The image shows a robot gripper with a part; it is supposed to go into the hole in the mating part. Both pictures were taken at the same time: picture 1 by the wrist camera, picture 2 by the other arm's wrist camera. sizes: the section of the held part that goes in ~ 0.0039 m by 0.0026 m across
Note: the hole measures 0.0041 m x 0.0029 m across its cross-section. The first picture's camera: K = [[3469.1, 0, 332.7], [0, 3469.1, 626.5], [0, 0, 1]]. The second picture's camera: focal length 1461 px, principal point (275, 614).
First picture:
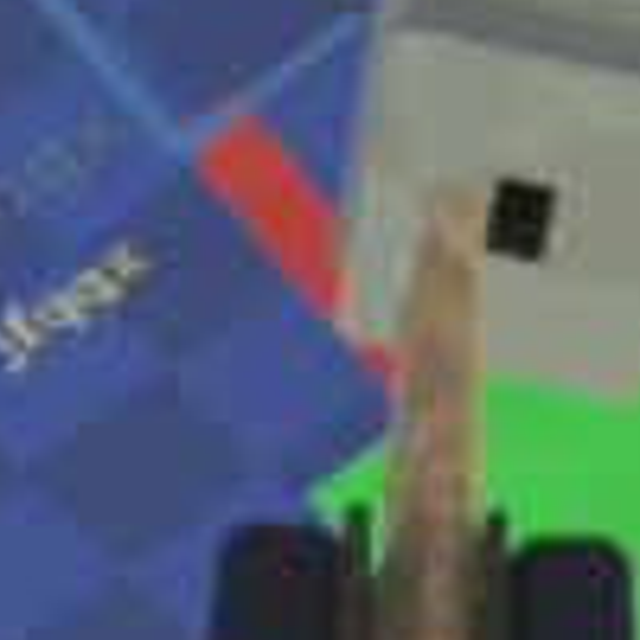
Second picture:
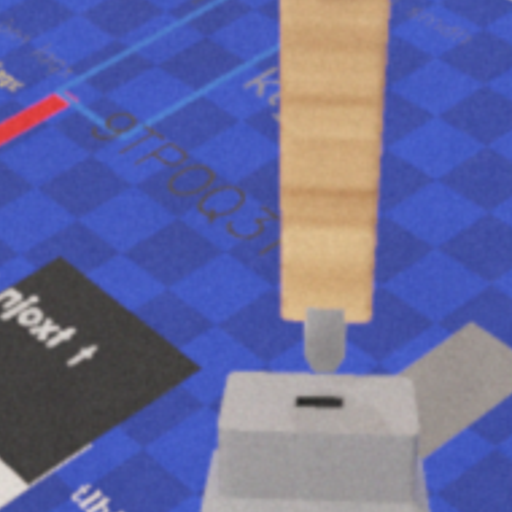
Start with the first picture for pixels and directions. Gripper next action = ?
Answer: Tilt the part's tail end 6.0° to the left, pivoting on its tip. Turn it 2.5° anticlockwise, as seen from its tail end. Move the part 4 mm to the right. Then push it straight in.
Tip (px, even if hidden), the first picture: (438, 210)
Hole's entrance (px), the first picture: (519, 220)
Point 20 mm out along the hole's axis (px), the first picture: (476, 401)
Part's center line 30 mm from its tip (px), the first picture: (427, 516)
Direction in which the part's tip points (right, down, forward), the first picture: [0.04, -0.55, 0.84]
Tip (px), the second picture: (324, 370)
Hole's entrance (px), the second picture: (319, 401)
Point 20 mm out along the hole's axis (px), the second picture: (326, 182)
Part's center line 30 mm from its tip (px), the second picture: (333, 38)
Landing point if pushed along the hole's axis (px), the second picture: (323, 388)
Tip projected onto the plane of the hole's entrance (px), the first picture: (442, 195)

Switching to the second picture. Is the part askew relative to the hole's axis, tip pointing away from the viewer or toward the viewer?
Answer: Away

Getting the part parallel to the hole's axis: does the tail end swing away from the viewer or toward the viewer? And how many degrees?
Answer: Away, 6.0°

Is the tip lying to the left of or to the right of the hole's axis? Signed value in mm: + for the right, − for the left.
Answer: 0
